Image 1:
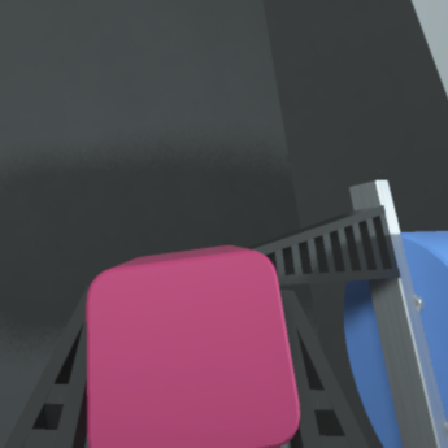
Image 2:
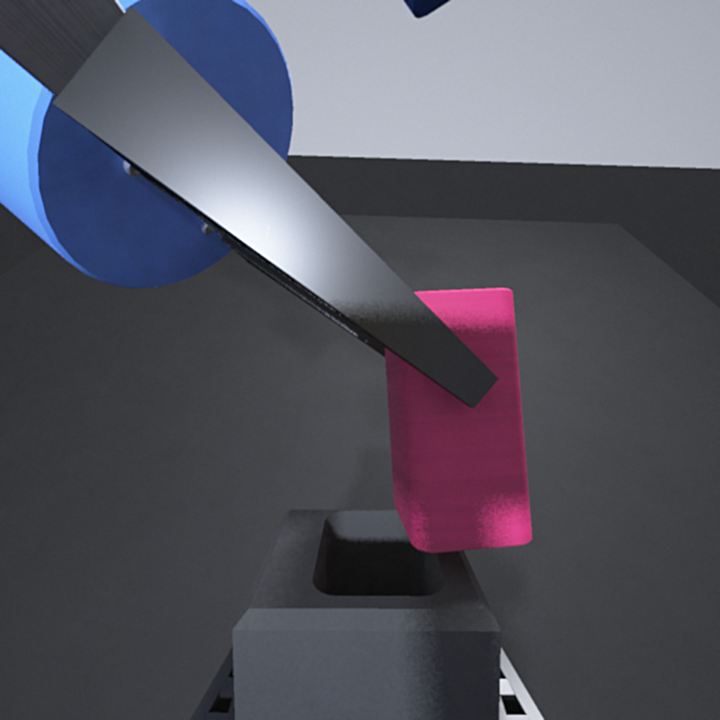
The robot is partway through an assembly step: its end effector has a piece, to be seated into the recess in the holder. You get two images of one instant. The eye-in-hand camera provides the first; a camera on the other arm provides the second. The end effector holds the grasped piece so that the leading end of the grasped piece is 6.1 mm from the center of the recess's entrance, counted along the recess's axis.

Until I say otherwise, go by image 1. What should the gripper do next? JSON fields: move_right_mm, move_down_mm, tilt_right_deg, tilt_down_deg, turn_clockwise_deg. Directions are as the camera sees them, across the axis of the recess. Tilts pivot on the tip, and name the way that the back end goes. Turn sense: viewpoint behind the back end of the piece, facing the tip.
{"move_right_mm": 2.0, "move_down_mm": 19.3, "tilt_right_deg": 6, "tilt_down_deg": -3, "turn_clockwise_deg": 4}
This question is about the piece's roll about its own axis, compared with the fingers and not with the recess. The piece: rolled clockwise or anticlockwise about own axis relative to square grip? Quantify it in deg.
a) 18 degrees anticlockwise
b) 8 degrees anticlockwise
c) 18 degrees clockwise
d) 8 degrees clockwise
b
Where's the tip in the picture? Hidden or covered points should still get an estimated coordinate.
[189, 308]
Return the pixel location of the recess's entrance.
[194, 398]
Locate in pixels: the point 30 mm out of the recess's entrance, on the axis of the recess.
[212, 432]
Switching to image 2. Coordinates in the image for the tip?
[453, 519]
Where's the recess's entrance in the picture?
[376, 545]
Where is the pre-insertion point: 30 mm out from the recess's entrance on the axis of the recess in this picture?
[376, 426]
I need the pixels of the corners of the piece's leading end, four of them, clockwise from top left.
[393, 501], [478, 494], [537, 543], [417, 554]
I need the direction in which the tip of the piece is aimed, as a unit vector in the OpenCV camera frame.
[0.06, 1.00, -0.05]
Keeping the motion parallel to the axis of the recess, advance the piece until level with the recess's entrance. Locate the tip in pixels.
[453, 542]
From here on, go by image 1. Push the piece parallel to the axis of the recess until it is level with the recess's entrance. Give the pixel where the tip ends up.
[187, 306]
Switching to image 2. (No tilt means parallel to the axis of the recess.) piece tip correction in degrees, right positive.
-4
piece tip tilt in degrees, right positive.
4
